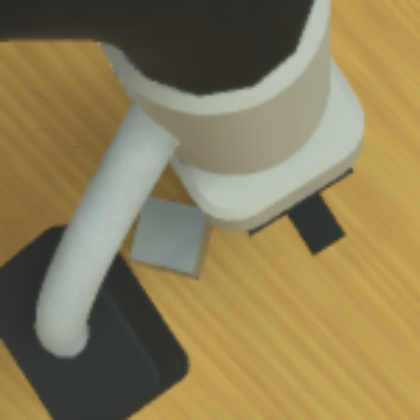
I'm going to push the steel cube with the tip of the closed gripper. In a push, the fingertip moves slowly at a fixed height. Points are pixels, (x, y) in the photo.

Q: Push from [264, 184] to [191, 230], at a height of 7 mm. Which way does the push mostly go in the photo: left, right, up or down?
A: left

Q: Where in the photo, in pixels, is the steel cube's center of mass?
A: [173, 238]

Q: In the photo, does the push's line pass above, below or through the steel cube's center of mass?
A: Through it

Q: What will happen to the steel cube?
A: It slides along with almost no turn.
